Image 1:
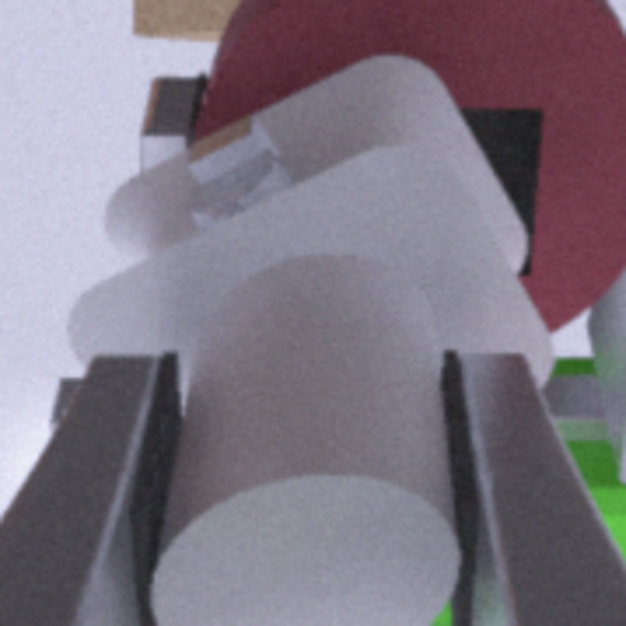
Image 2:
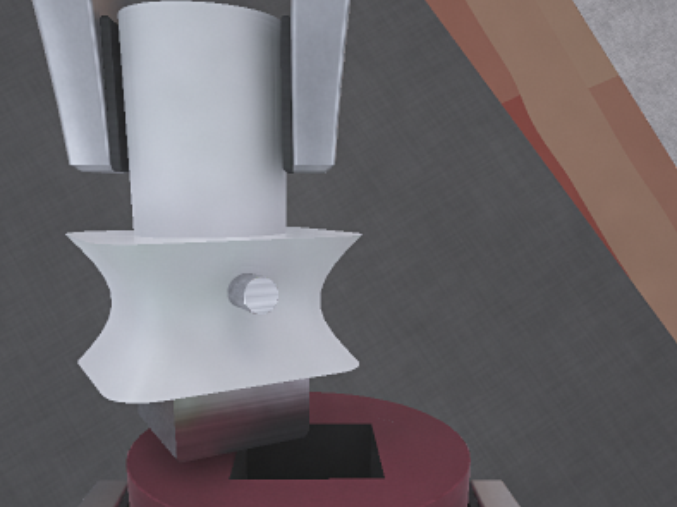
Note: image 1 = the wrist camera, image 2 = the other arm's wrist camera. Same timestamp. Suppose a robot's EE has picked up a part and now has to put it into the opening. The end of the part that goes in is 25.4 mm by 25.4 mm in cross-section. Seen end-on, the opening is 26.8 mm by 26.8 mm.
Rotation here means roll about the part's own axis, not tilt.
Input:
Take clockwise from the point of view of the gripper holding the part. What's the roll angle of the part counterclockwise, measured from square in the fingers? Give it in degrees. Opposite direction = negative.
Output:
29

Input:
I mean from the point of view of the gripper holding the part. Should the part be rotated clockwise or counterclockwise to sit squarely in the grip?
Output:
clockwise
